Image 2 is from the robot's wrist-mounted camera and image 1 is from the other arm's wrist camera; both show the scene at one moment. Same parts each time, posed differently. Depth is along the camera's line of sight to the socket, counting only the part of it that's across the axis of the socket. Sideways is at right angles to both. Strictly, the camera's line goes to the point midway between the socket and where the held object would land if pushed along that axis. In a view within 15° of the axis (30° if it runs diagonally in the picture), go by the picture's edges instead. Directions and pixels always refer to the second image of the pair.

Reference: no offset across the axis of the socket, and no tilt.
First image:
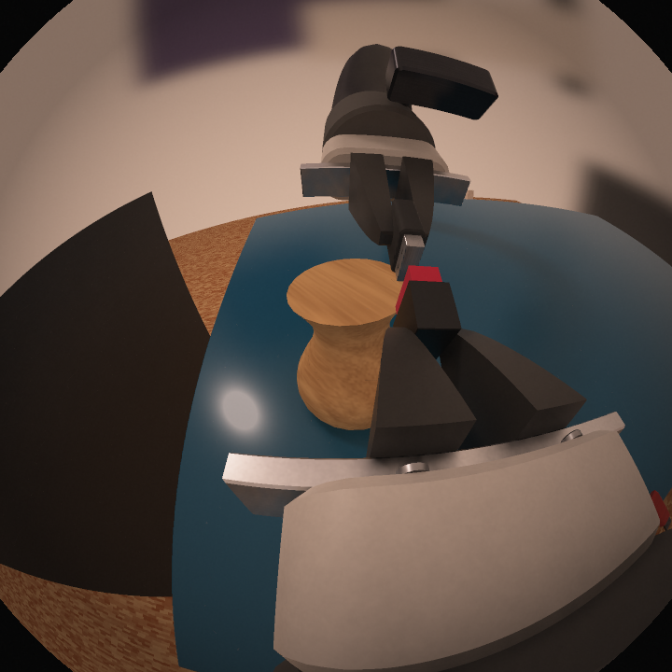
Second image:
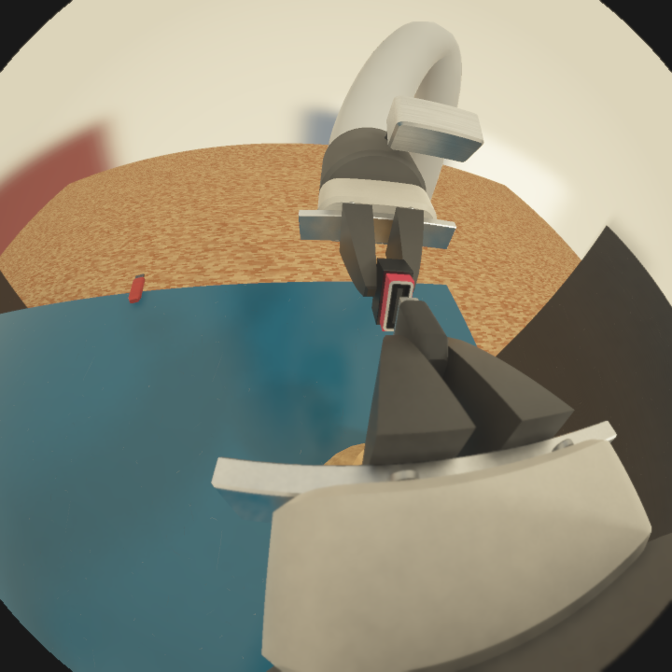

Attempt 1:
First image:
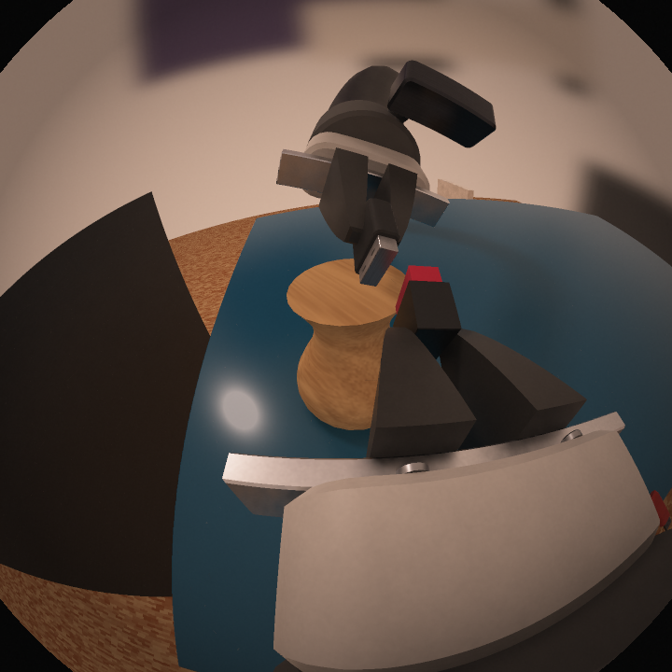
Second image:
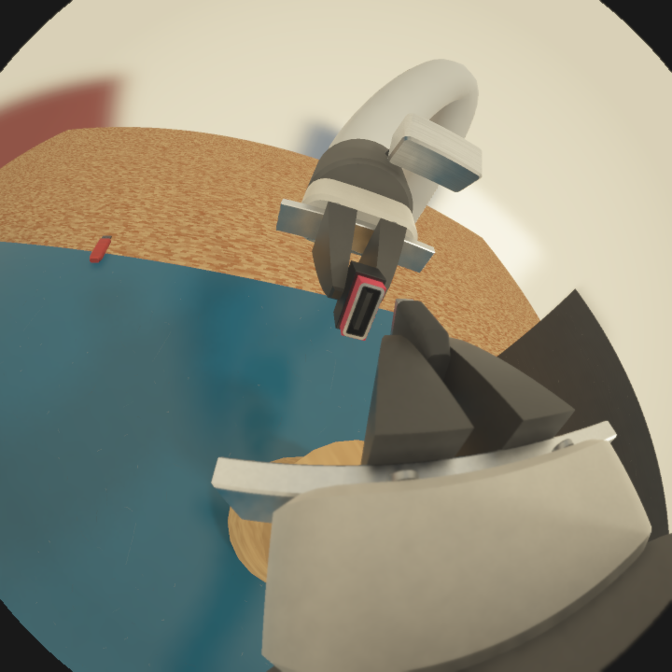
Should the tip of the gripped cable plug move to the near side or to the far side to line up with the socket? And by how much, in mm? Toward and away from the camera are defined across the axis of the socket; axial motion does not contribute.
Near side, 7 mm
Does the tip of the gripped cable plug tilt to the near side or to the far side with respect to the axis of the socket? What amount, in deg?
Near side, 0.6°
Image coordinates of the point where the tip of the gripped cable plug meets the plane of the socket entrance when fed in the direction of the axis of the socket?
(396, 315)
